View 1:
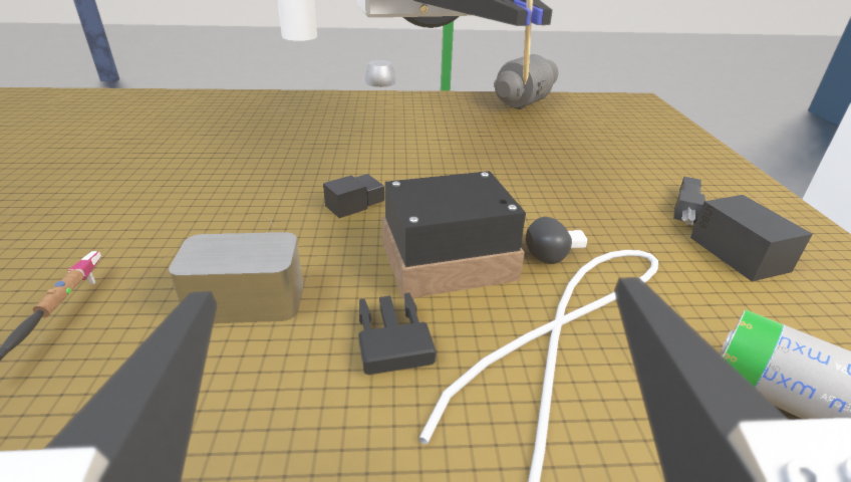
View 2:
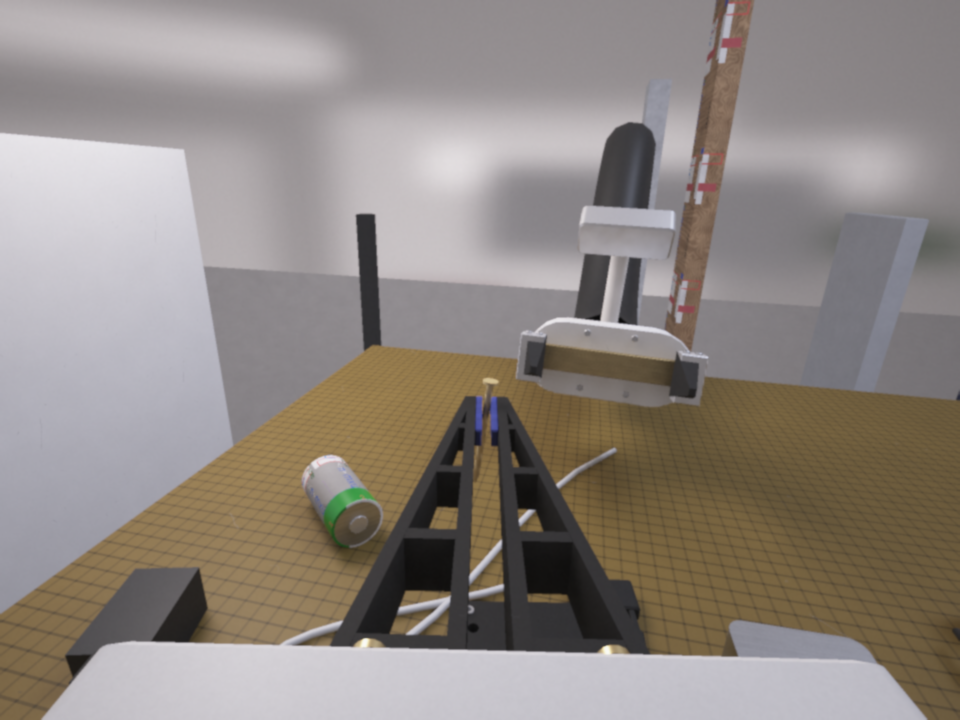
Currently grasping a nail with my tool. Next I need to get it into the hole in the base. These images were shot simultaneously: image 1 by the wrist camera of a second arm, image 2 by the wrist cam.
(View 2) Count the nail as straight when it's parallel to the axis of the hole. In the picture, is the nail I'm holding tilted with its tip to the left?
Yes
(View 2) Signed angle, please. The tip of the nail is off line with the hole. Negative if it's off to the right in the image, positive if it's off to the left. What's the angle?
7°
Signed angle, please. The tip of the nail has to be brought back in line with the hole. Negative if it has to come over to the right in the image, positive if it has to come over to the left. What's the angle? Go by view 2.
-7°
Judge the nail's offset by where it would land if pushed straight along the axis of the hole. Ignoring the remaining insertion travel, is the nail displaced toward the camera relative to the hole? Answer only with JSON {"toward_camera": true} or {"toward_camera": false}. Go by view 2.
{"toward_camera": false}
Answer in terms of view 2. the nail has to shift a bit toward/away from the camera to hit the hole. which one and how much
toward, 6.4 mm
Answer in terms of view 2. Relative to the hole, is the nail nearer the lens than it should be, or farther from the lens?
Farther
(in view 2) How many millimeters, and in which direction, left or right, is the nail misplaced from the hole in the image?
0.7 mm, left
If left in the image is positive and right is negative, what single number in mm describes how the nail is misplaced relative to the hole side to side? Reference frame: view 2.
+0.7 mm
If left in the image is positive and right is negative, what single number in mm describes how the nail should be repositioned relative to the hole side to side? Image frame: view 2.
-0.7 mm
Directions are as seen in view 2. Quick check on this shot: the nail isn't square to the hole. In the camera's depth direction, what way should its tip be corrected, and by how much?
Away from the camera, 3°
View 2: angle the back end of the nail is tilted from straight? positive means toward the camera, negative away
-3°
